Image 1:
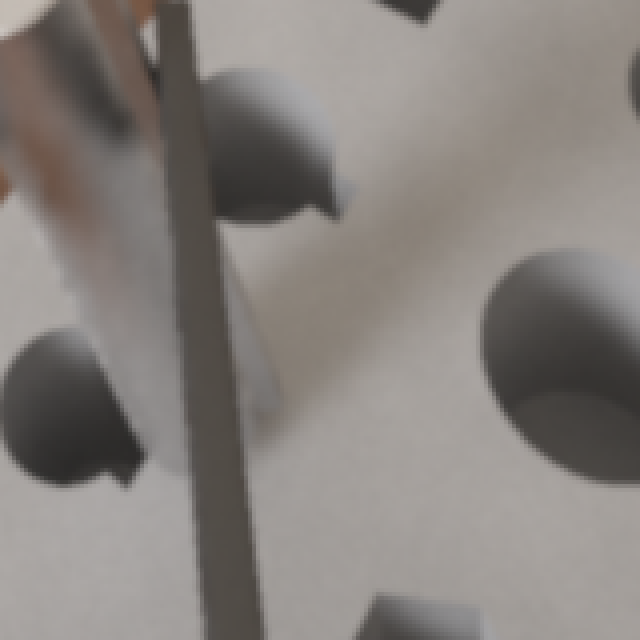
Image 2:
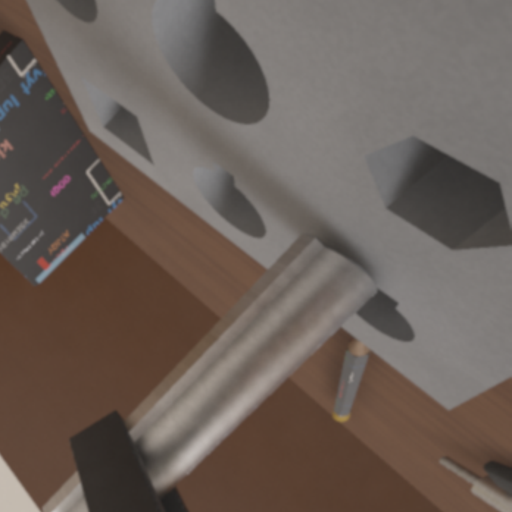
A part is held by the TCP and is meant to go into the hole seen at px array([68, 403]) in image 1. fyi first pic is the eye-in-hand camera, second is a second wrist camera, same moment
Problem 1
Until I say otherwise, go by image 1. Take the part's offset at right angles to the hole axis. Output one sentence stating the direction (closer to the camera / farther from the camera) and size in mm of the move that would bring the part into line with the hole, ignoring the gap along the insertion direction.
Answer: Move it 4 mm farther from the camera.
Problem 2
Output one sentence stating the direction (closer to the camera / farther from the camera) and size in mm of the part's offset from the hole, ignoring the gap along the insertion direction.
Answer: The part is 4 mm closer to the camera.
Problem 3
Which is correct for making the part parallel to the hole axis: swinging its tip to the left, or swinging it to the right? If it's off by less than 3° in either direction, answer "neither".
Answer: left
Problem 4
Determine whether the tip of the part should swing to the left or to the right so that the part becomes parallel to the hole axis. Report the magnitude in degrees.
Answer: left, 7°
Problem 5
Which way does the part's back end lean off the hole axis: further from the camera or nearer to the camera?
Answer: further
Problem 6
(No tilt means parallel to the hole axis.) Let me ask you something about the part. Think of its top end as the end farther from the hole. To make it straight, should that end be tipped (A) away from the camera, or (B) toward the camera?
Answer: B
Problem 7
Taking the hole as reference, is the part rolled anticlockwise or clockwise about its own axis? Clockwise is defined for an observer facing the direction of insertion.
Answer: anticlockwise
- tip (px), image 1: (197, 406)
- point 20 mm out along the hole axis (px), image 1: (35, 291)
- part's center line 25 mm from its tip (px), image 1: (130, 260)
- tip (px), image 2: (341, 265)
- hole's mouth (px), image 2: (374, 311)
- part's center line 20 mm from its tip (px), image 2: (248, 359)
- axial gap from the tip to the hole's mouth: 1 mm
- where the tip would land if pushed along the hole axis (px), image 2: (347, 261)
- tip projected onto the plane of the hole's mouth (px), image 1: (198, 411)
